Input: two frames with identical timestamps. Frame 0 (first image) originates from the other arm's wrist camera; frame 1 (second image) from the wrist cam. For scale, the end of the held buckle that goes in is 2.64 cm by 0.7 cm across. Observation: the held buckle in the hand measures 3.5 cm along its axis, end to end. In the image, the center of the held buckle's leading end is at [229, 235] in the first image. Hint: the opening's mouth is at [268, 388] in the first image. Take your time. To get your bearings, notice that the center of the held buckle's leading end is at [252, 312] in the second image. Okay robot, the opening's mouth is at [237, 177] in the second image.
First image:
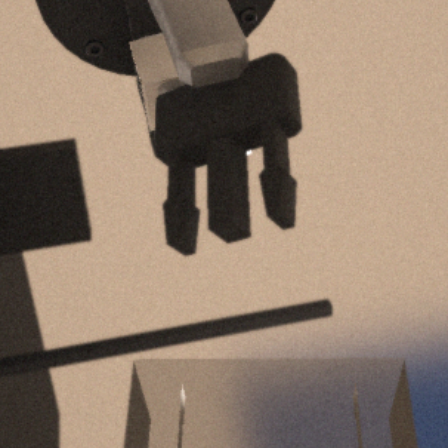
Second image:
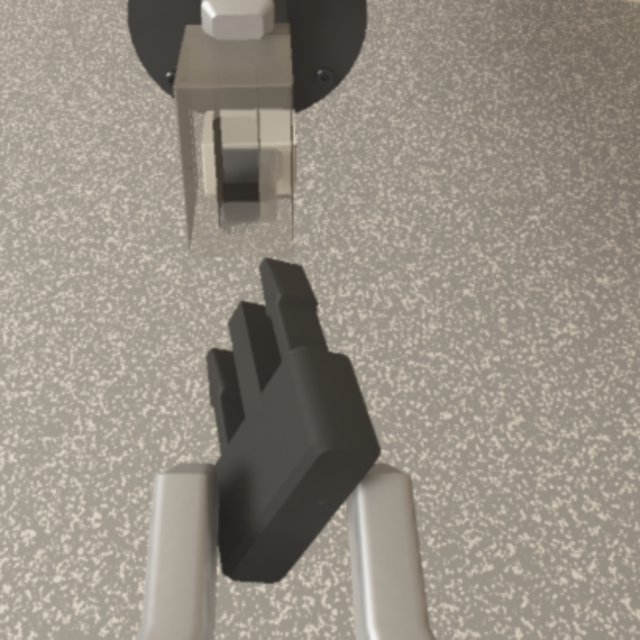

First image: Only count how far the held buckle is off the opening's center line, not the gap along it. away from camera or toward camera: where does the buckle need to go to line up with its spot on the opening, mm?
away from camera, 3.0 mm
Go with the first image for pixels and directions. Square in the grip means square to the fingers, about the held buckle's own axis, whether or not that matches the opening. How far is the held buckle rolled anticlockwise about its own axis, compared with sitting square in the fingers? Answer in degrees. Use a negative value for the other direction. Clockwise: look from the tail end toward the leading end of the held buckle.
-27.1
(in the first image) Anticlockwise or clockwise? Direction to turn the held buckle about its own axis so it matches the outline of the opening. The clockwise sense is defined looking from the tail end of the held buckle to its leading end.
anticlockwise
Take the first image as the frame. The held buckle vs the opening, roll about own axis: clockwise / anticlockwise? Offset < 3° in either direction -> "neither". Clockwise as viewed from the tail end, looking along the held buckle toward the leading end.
clockwise
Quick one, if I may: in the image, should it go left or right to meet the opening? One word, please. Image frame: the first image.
right
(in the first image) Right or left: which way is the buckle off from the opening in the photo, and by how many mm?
Left, 6.8 mm
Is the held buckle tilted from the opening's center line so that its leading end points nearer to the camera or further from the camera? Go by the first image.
further
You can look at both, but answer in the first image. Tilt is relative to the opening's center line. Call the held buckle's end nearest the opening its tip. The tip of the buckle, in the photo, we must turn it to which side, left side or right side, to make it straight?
left
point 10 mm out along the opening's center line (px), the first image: [267, 332]
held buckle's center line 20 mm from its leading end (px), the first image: [226, 143]
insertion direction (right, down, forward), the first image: [-0.01, 0.73, -0.68]
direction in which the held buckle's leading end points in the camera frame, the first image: [0.03, 0.84, -0.54]
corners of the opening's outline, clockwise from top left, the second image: [211, 117], [257, 116], [260, 233], [219, 233]
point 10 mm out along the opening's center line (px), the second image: [235, 211]
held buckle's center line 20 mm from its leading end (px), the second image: [276, 419]
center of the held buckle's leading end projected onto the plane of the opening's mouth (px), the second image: [255, 205]
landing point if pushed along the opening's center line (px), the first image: [226, 380]
